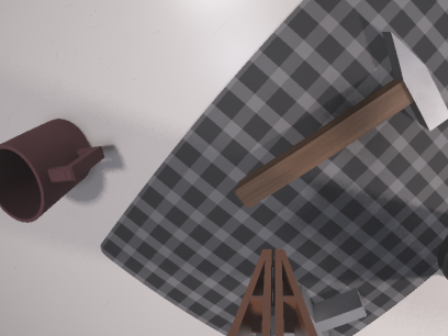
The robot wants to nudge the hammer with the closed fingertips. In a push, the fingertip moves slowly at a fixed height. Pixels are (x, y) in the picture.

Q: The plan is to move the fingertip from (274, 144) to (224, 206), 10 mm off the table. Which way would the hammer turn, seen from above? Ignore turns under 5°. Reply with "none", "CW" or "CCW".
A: none
